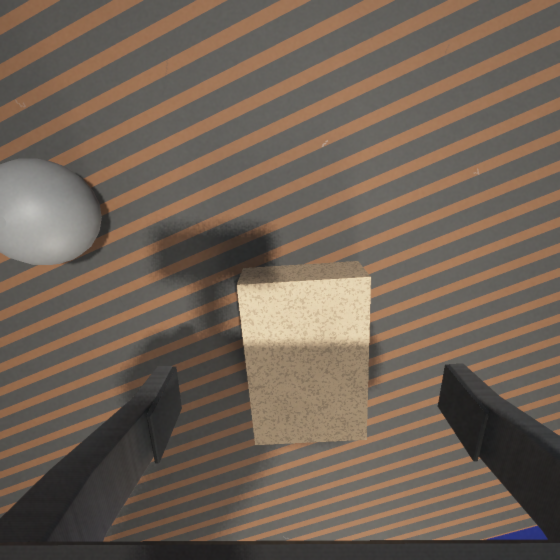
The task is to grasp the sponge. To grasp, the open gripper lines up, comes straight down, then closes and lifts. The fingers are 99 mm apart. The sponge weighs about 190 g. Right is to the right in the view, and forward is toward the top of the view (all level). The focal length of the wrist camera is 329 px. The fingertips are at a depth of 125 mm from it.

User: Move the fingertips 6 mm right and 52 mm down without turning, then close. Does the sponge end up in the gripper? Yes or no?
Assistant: No
